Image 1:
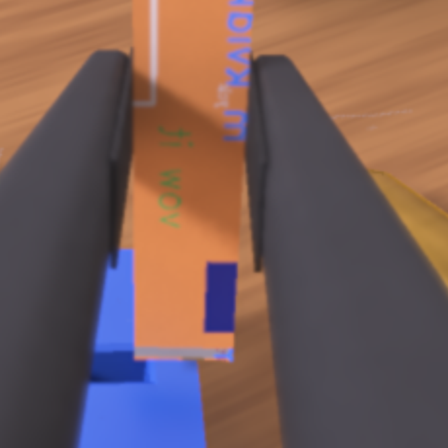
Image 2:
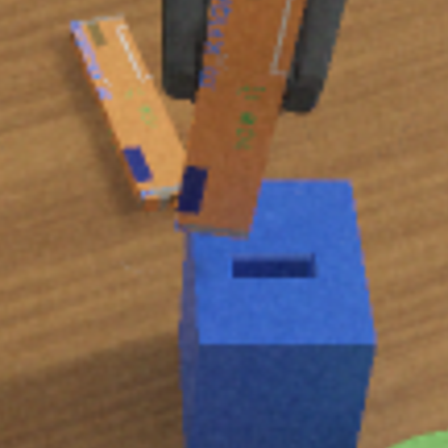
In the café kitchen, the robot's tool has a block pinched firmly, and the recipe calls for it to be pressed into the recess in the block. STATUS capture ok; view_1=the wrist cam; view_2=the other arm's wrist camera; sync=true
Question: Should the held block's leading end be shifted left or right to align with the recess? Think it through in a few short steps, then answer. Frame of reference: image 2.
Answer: Tip at (211,226), recess at (272,264)
Gap along the axis ≈ 7.6 mm
Pushed straight in, it lands at (208,255)
Its miss has a component of 63.8 px left
Scale that way ≈ 5.05 px/mm
Offset = 63.8 / 5.05 = 12.6 mm
Answer: right

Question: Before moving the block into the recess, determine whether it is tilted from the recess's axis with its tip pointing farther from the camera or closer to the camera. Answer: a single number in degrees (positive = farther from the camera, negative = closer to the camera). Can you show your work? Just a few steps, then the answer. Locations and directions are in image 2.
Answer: If it were straight, the block would be seen about 49° from end-on
It's seen about 39° from end-on
Its upper end leans 49 - 39 = 10° closer to the camera, so its tip points farther from the camera
Answer: 10

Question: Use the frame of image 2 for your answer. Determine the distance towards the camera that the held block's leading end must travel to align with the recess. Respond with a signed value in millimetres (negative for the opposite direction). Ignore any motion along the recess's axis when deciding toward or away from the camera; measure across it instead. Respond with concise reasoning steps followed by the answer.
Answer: Image 2: tip at (211,226), recess at (272,264)
Image 1: tip at (183,350), recess at (99,363)
Let g be the gap along the axis, d the offset away from image 2's camera, and s the offset to the right in image 2
s ≈ -12.6 mm
In image 2 it looks 6.3 mm out along the axis: 0.74 g + 0.67 d + 0.02 s = 6.3
In image 1 it looks 2.8 mm out along the axis: 0.55 g - 0.84 d + 0.02 s = 2.8
Solving: g = 7.6 mm, d = 1.4 mm
Answer: 1.4

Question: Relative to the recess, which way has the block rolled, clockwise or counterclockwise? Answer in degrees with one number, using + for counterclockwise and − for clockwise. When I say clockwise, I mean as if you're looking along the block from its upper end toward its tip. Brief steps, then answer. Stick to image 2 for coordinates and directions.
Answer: Across its tip, its midline runs from (176,222) to (246,230)
Matched to the recess, that would run from (176,225) to (246,227)
So it's rolled about 6° clockwise
Answer: -6
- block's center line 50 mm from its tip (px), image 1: (190,76)
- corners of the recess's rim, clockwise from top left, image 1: (48,349), (148,347), (150,378), (48,381)
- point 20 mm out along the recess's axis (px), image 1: (105,287)
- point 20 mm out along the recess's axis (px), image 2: (281,186)
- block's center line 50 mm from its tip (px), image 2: (248,47)
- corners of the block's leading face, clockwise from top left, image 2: (177,214), (247,222), (245,239), (175,230)
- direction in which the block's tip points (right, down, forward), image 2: [0.01, 0.51, 0.86]
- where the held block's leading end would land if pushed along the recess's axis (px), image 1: (179,377)

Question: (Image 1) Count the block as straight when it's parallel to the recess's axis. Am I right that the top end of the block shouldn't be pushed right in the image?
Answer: No

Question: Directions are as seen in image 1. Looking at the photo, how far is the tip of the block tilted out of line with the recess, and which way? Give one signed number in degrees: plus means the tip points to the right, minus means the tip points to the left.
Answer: 5°
